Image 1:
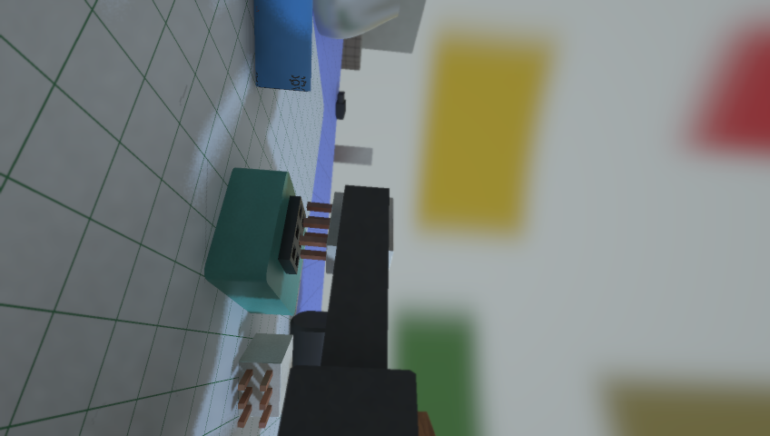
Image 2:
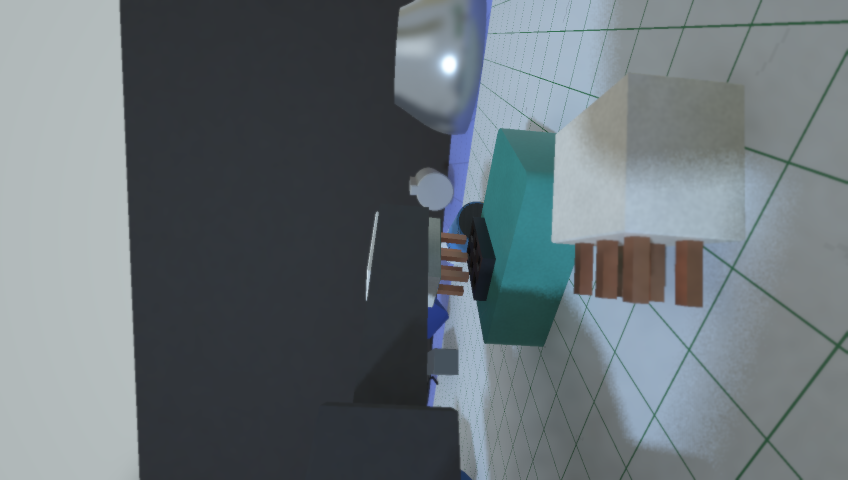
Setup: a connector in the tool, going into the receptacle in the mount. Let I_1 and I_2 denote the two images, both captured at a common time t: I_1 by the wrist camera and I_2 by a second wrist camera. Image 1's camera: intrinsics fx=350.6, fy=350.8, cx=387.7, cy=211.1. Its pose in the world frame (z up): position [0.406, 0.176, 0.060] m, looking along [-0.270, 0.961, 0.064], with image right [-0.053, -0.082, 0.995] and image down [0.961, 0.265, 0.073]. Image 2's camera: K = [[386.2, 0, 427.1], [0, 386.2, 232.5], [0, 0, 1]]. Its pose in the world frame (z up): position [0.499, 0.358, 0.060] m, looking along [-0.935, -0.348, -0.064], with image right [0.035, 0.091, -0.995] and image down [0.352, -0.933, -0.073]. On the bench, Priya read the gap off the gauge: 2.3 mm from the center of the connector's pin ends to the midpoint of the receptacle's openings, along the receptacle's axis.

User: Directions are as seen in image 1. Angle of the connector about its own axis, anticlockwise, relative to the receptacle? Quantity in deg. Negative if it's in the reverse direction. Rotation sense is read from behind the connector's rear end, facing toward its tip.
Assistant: -15.3
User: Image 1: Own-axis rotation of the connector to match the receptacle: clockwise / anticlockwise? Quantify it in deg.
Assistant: anticlockwise, 15.3°
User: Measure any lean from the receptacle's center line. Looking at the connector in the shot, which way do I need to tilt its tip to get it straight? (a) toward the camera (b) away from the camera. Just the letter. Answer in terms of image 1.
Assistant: b
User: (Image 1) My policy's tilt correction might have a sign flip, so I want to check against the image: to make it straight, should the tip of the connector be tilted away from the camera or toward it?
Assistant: The tip should be tilted away from the camera.
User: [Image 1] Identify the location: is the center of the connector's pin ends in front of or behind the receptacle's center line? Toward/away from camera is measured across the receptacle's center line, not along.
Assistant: in front
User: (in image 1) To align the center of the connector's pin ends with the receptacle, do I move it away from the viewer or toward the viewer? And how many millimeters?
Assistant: away, 3.7 mm
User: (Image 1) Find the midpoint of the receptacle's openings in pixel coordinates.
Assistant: [298, 235]
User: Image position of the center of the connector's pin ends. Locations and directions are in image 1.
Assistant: [304, 229]
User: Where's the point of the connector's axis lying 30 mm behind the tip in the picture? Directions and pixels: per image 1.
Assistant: [385, 236]
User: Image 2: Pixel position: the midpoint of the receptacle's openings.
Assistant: [473, 256]
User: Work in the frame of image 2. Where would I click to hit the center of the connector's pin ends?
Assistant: [464, 265]
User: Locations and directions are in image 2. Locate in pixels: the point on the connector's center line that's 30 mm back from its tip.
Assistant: [376, 256]
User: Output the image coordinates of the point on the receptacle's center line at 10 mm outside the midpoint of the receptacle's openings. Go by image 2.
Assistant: [443, 254]
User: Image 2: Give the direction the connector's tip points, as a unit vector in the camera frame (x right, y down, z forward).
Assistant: [0.99, 0.11, 0.09]
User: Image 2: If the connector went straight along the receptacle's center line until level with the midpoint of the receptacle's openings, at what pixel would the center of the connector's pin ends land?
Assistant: [470, 265]
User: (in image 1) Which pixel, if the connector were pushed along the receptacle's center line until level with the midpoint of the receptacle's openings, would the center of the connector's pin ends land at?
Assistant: [297, 229]
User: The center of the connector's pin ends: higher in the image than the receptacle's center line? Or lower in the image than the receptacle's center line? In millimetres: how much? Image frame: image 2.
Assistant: lower, 3.1 mm
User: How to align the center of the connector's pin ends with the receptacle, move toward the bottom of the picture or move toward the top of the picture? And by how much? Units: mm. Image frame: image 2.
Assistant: up, 3.1 mm
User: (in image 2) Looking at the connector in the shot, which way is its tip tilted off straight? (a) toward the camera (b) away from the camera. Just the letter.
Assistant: b
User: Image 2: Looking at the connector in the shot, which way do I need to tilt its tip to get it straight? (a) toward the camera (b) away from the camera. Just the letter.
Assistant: a
